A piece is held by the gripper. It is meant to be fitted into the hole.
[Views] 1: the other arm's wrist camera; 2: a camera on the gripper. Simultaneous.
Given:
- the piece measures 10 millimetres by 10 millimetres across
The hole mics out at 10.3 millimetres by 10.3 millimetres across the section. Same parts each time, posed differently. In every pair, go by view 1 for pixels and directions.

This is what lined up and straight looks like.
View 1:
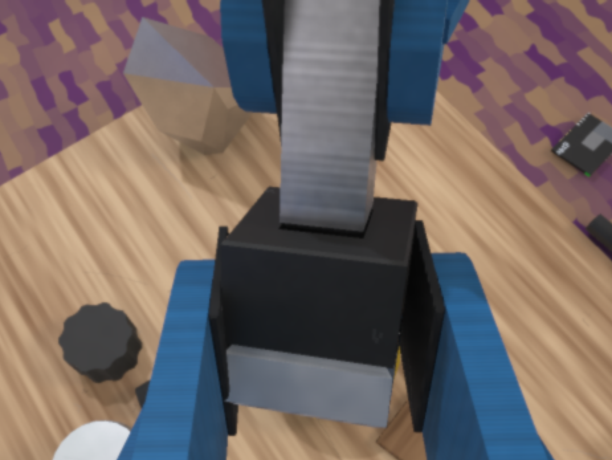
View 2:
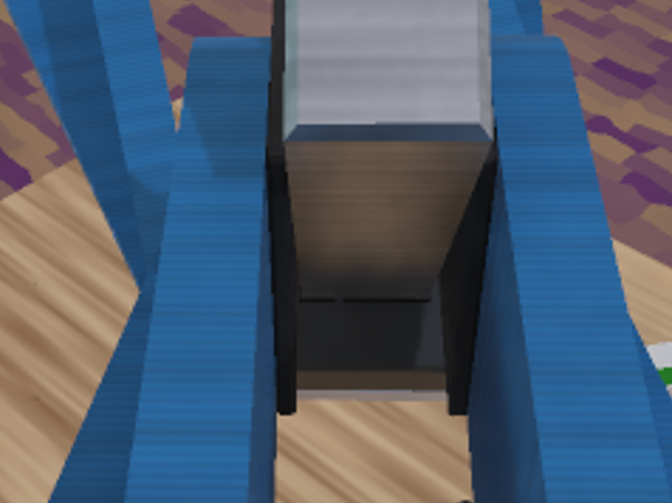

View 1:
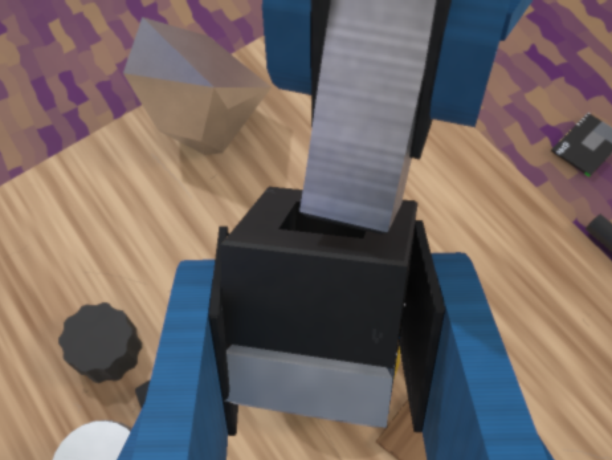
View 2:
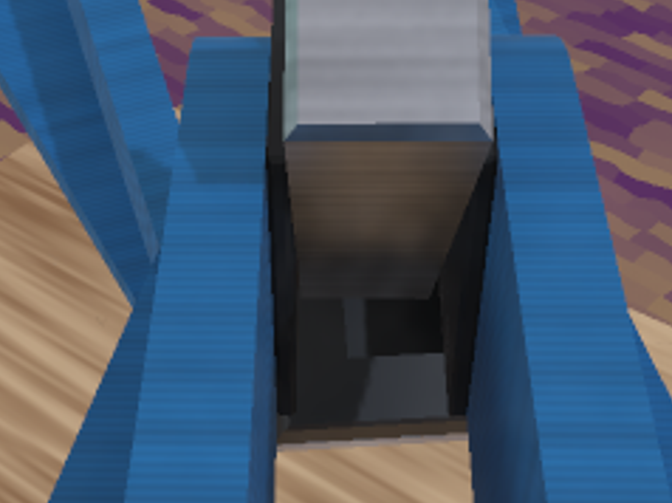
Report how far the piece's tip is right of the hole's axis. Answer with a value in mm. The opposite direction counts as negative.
2.8
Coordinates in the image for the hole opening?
(327, 218)
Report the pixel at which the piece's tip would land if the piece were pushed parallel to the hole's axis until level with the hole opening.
(350, 233)
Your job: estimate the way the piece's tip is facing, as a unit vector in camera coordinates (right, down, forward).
[-0.12, 0.85, 0.51]

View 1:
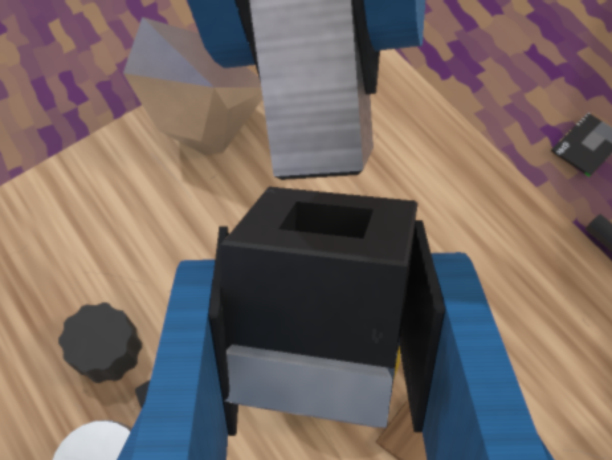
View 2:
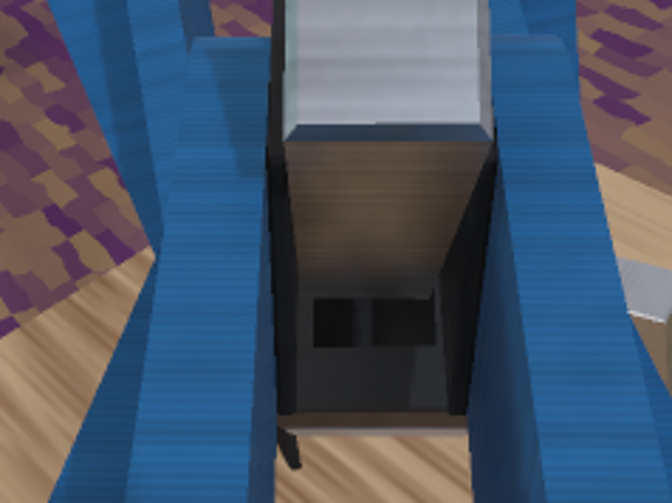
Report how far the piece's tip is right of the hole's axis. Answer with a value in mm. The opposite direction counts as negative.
-0.6
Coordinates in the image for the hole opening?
(327, 218)
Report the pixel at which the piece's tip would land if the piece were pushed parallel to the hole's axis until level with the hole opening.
(322, 225)
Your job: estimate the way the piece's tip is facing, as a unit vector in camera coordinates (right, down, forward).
[0.13, 0.88, 0.45]

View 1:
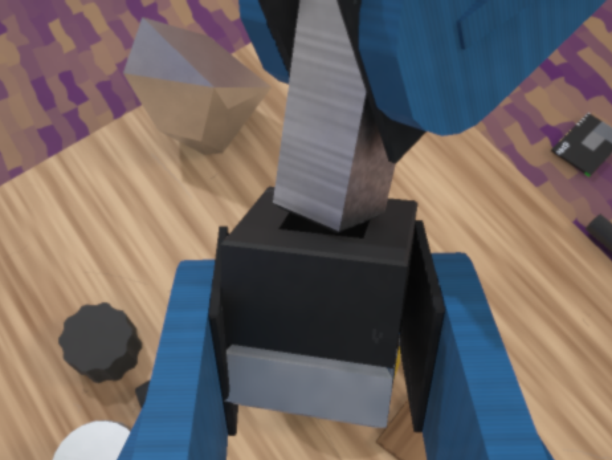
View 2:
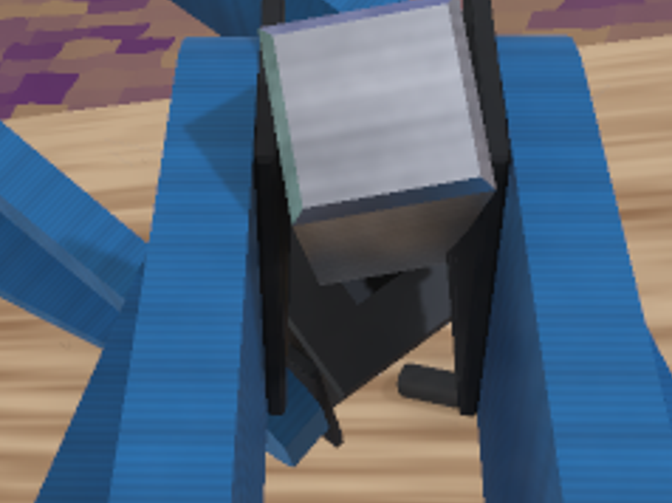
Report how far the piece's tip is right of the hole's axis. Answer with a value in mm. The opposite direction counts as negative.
0.0
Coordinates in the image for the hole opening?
(327, 218)
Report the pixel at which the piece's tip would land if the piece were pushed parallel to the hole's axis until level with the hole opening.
(328, 219)
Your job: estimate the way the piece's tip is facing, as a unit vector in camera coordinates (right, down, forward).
[-0.13, 0.85, 0.51]

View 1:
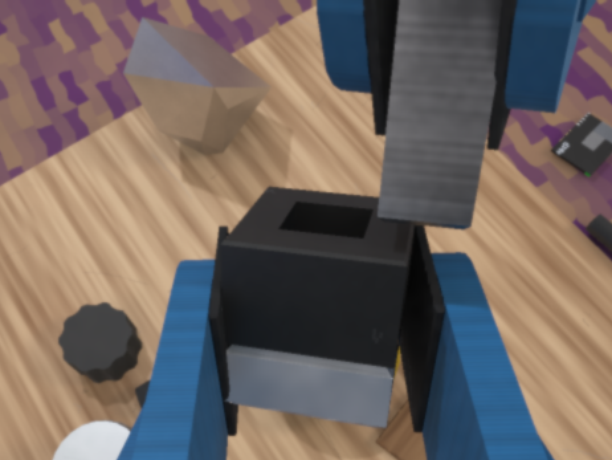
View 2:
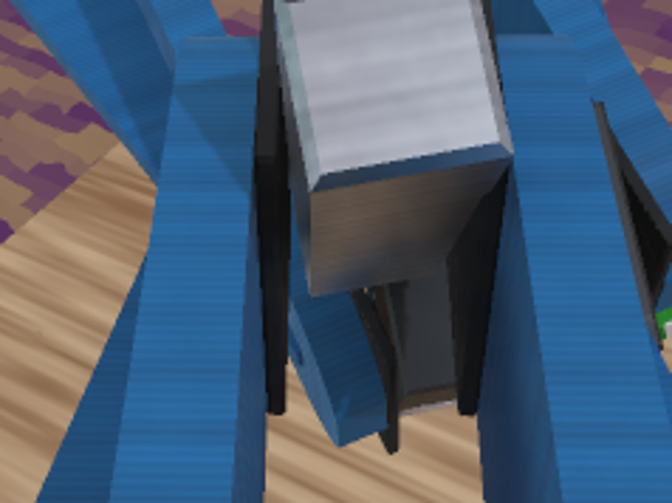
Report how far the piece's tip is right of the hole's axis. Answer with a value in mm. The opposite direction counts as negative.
11.4
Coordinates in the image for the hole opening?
(327, 218)
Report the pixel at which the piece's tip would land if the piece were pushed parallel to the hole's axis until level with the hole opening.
(421, 238)
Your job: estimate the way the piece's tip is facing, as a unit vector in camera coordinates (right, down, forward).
[-0.03, 0.89, 0.45]

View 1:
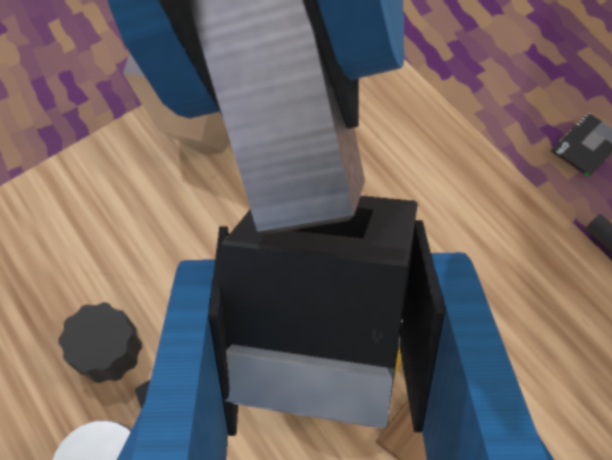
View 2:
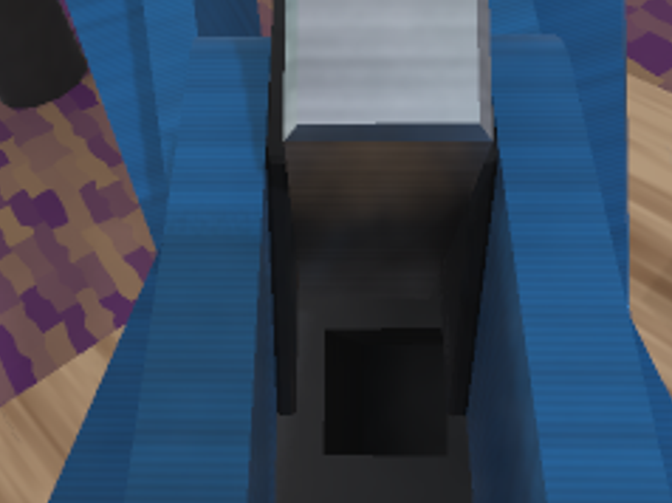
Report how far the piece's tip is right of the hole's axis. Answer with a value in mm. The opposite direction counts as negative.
-1.5
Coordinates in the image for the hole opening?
(327, 218)
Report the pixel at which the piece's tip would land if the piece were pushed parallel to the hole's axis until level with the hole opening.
(312, 256)
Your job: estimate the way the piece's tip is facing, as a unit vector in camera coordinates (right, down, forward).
[0.26, 0.85, 0.46]
